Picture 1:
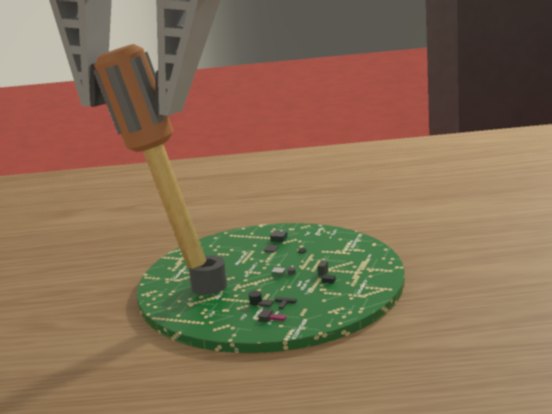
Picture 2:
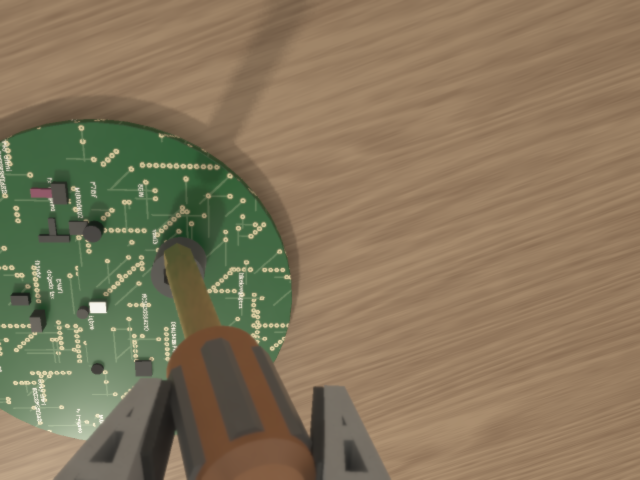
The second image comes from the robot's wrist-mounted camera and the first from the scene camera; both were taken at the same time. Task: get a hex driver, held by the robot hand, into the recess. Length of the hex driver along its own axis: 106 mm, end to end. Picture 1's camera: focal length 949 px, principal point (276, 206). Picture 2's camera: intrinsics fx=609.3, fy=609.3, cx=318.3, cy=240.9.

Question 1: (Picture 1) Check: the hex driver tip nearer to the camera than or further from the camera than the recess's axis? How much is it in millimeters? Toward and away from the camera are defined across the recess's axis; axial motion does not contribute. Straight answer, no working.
Nearer, 7.7 mm
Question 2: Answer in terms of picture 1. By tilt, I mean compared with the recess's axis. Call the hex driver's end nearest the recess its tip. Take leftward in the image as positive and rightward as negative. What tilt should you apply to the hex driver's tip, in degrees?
13°
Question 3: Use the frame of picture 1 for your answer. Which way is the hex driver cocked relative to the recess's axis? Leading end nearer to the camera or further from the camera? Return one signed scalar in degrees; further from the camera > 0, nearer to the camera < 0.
-7
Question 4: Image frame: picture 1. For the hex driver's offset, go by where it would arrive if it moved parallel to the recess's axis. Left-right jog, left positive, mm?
-4.5 mm
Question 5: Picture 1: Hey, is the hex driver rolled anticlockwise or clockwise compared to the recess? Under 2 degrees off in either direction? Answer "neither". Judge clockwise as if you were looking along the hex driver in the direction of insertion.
neither
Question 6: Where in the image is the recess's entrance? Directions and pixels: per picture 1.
(206, 262)
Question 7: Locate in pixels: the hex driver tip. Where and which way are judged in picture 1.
(197, 265)
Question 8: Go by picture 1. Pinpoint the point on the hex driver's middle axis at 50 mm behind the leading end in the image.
(160, 167)
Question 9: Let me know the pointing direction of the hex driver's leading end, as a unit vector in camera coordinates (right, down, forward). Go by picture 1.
[0.31, 0.91, 0.27]
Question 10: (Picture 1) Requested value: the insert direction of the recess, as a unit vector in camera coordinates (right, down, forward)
[0.08, 0.93, 0.37]
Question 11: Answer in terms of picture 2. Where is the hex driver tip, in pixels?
(177, 255)
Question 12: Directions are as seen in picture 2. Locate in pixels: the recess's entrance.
(177, 276)
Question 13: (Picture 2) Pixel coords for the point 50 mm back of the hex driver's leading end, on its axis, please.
(204, 336)
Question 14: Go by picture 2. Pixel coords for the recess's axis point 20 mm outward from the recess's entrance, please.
(170, 305)
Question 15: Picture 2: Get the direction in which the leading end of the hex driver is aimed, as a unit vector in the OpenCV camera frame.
[-0.34, -0.39, 0.85]
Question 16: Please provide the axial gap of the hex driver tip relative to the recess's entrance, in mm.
3.0 mm
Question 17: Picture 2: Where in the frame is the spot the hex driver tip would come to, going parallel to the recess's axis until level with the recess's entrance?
(178, 252)
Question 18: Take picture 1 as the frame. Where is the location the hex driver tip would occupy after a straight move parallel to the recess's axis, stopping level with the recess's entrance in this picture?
(197, 270)
